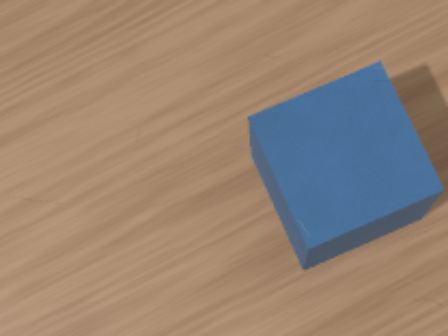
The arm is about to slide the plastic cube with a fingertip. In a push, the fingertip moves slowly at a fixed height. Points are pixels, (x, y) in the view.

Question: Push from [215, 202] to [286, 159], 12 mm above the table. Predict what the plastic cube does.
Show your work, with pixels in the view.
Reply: In the view, it goes mostly right.
The center of mass is at [340, 171]. Projected to the push's height, it's at [338, 178].
The push's line passes above the center of mass.
Pushing right, above the center of mass, turns it clockwise.
Answer: It slides, and turns clockwise by about 15° (seen from above).
